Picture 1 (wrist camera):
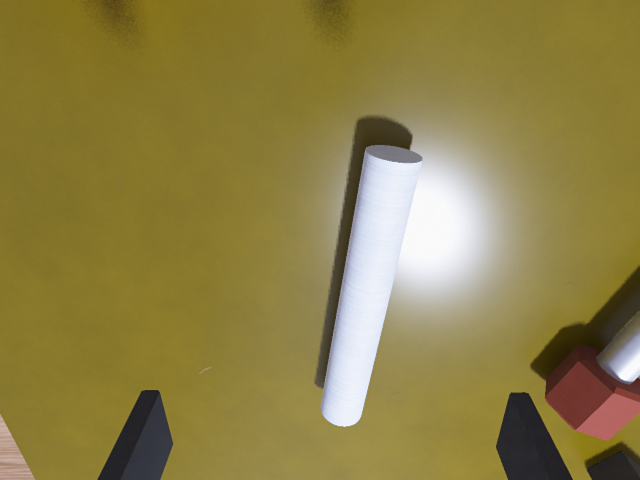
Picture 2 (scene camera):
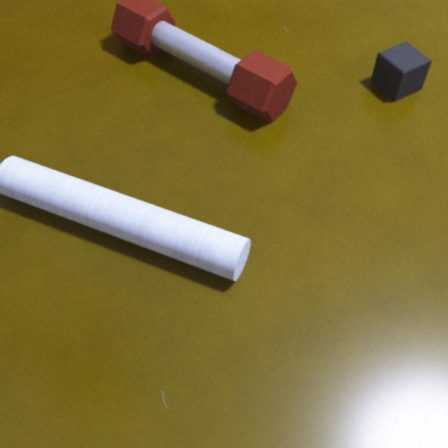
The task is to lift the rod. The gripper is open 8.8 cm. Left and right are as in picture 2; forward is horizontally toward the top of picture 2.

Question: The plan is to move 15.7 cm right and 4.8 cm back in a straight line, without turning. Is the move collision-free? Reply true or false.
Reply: true
